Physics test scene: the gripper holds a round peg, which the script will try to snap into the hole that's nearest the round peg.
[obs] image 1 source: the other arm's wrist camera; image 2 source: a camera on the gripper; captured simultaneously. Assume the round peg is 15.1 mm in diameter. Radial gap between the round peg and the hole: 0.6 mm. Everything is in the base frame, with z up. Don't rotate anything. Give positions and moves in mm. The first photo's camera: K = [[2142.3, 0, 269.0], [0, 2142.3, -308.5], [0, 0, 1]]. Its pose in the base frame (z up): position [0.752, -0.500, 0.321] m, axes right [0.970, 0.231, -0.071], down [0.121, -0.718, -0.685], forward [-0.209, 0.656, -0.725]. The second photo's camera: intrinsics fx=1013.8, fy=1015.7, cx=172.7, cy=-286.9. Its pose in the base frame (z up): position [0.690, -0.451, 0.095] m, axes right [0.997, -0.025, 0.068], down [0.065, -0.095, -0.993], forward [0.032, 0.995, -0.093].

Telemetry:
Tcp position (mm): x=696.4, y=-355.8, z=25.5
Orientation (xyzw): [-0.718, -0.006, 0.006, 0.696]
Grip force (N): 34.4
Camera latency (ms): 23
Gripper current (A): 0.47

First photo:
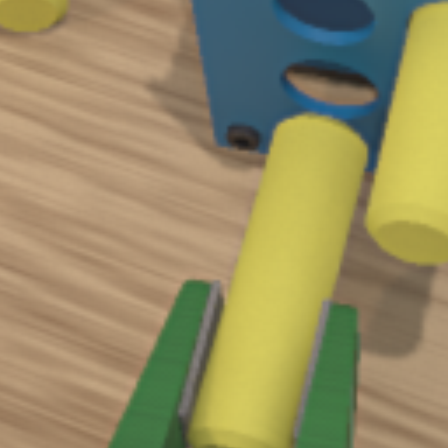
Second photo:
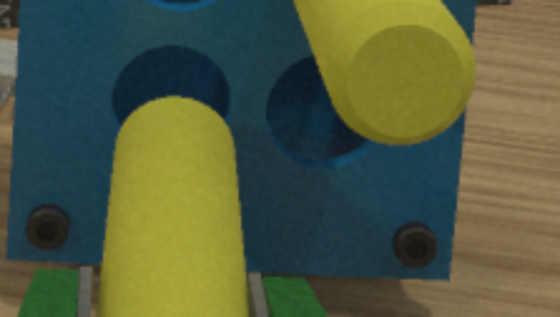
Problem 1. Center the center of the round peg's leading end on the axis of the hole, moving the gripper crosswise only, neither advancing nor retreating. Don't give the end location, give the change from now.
x=-0.4, y=0.0, z=2.2
